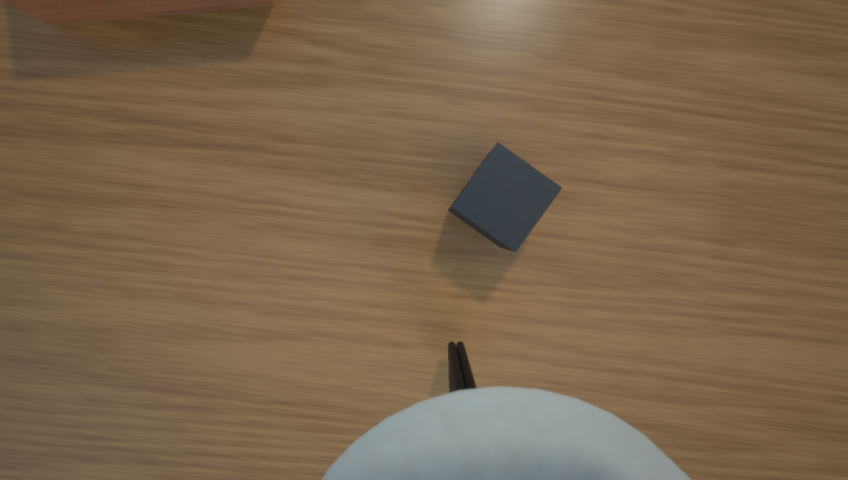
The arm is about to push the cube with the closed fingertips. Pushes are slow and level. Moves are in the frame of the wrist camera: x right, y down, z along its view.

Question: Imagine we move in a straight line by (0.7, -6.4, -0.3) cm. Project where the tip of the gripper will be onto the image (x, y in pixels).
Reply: (473, 216)

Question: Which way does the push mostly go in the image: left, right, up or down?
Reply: up

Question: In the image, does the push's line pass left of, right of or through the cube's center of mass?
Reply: Left of it

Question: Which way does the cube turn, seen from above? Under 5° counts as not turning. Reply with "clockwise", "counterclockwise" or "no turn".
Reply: clockwise
